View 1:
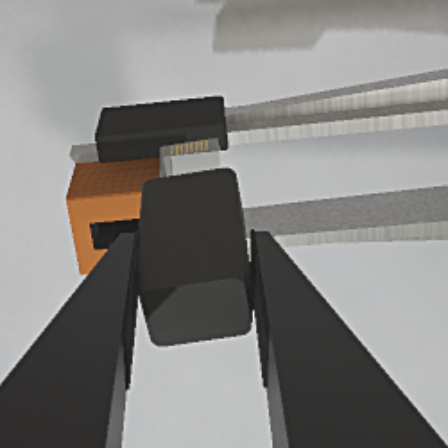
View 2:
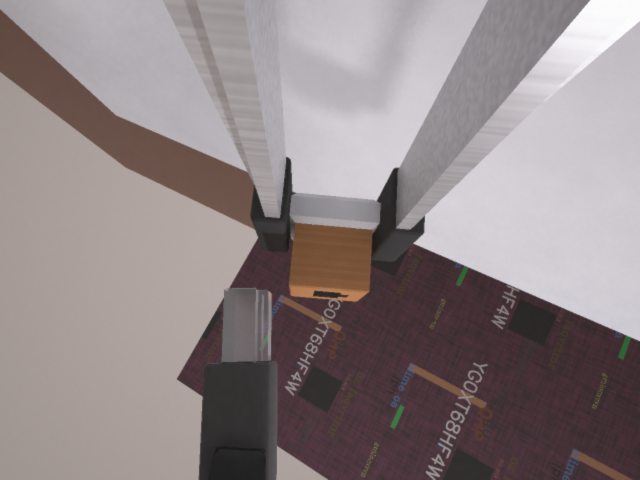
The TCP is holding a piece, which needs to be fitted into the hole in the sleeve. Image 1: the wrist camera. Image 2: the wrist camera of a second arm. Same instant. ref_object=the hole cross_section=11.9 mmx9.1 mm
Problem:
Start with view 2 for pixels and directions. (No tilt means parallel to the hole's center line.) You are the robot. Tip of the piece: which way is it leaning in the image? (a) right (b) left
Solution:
b

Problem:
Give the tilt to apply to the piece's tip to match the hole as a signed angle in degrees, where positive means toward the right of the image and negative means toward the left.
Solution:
+6°

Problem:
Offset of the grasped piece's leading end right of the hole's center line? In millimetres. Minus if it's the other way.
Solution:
-19.5

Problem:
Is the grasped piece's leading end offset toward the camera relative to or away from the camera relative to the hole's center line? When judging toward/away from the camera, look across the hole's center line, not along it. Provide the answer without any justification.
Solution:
Toward

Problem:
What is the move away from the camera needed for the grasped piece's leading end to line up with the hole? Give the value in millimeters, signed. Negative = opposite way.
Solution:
17.4

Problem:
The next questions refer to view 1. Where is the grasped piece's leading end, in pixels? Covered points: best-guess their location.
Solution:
(191, 155)

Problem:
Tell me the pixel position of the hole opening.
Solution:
(118, 234)

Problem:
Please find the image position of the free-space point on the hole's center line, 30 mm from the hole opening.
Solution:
(104, 328)

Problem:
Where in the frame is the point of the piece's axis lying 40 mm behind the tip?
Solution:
(196, 295)

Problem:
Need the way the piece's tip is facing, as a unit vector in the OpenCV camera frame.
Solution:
[-0.02, -0.44, 0.90]

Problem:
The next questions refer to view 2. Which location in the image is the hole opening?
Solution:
(326, 294)

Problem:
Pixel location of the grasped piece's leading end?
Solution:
(245, 291)

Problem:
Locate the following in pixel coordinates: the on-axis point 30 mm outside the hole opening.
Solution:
(317, 415)

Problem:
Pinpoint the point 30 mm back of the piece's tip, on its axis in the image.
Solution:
(241, 438)

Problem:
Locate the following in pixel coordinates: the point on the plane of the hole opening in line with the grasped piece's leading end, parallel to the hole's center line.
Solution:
(247, 277)

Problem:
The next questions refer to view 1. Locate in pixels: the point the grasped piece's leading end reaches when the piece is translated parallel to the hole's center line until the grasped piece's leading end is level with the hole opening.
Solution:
(191, 148)
